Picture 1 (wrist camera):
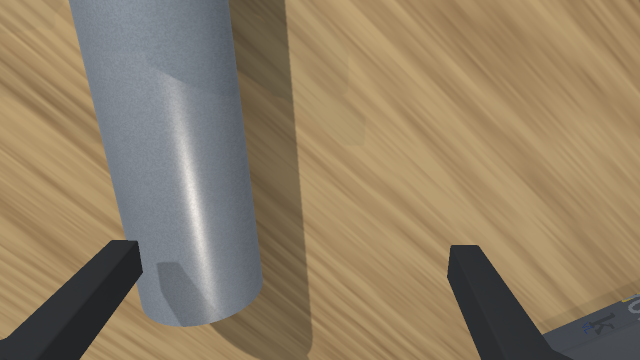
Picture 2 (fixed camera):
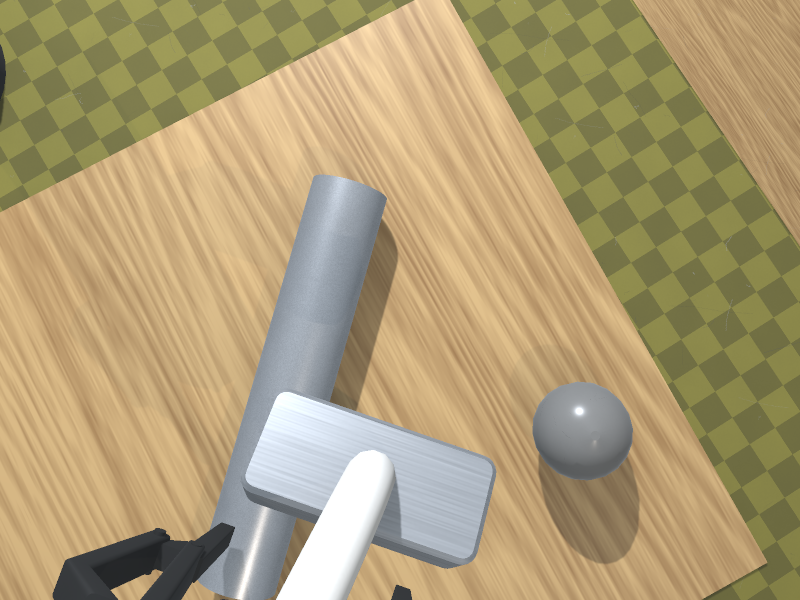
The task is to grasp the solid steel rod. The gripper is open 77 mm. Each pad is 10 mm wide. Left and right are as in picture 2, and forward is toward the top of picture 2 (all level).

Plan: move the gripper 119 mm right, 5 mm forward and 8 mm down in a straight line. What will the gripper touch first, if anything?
Nothing
